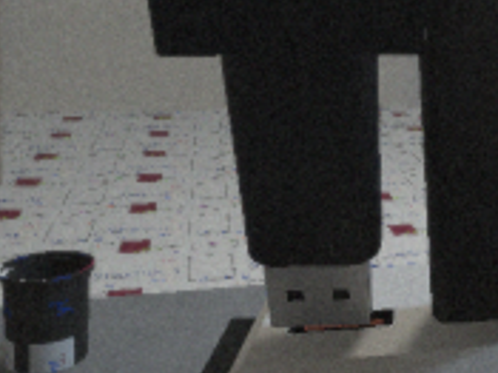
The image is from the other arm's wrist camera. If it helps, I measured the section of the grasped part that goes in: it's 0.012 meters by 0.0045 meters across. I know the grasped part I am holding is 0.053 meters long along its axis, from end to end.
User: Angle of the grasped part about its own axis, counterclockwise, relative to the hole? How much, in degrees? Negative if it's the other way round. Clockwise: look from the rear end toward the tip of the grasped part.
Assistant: 0

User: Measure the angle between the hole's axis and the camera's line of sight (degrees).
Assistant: 67°

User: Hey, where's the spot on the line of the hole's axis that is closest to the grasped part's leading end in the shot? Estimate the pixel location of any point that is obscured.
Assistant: (341, 311)

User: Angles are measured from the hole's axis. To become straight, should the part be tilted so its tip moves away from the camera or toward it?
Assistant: It should be tilted so its tip moves toward the camera.

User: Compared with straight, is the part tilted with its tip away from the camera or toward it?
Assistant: It's tilted with its tip away from the camera.

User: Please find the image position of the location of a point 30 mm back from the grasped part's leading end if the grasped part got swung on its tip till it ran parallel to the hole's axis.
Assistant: (307, 74)

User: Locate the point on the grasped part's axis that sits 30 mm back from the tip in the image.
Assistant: (307, 120)

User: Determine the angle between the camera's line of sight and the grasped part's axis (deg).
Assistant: 41°

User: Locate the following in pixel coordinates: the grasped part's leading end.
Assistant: (323, 312)

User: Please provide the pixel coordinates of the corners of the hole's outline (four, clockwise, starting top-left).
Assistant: (293, 317), (395, 308), (392, 325), (286, 334)

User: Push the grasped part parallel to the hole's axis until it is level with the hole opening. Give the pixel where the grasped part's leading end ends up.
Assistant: (323, 322)

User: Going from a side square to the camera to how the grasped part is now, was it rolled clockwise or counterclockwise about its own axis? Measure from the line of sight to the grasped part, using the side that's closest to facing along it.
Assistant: Clockwise

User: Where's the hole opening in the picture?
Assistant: (342, 321)
